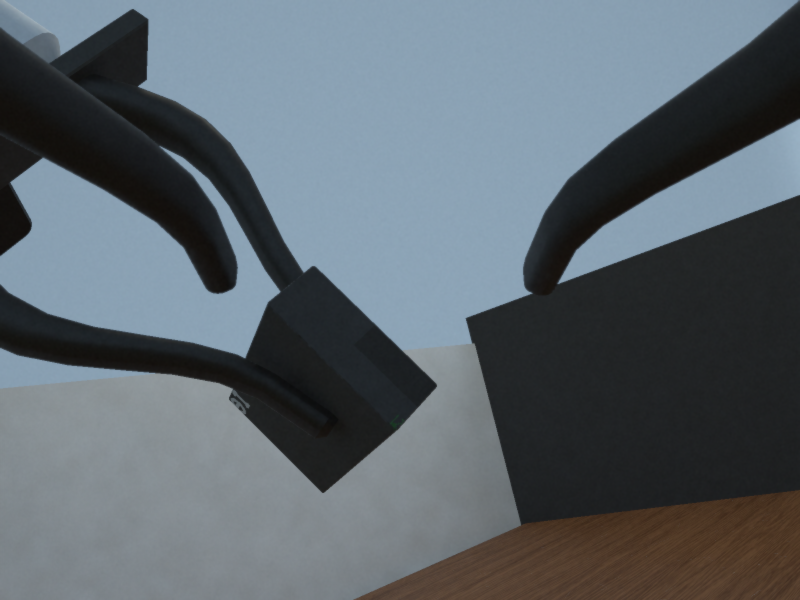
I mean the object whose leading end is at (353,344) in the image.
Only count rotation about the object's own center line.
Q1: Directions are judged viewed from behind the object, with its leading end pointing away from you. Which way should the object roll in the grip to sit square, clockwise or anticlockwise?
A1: clockwise
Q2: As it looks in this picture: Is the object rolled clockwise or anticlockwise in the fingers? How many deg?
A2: 10° clockwise
